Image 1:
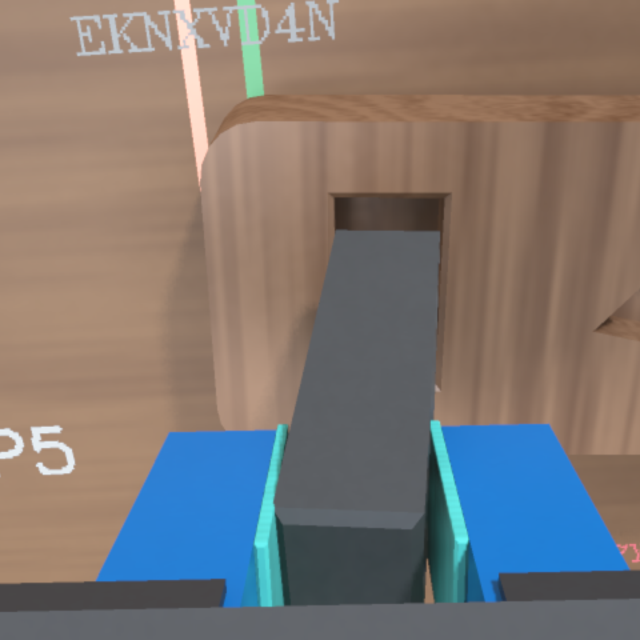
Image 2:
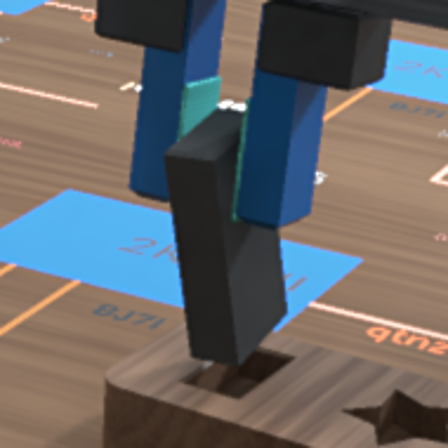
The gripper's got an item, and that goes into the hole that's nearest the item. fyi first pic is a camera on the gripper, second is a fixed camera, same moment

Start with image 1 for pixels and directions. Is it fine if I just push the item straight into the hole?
No. Tilt the item's rear end 6 deg right and 9 deg towards the camera, pivoting on its leading end. Then slide it straight in.
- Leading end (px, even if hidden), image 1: [388, 316]
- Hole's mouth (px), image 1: [387, 297]
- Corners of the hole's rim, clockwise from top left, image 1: [334, 199], [445, 199], [435, 386], [335, 386]
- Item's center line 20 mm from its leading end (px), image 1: [375, 420]
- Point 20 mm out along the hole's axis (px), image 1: [394, 365]
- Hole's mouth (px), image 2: [238, 369]
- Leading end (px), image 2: [240, 338]
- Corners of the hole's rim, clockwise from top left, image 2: [182, 381], [239, 342], [292, 357], [237, 398]
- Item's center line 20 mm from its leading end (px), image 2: [229, 251]
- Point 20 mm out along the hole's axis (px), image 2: [244, 278]
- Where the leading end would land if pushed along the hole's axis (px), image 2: [238, 368]
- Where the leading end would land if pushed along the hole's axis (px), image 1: [386, 296]
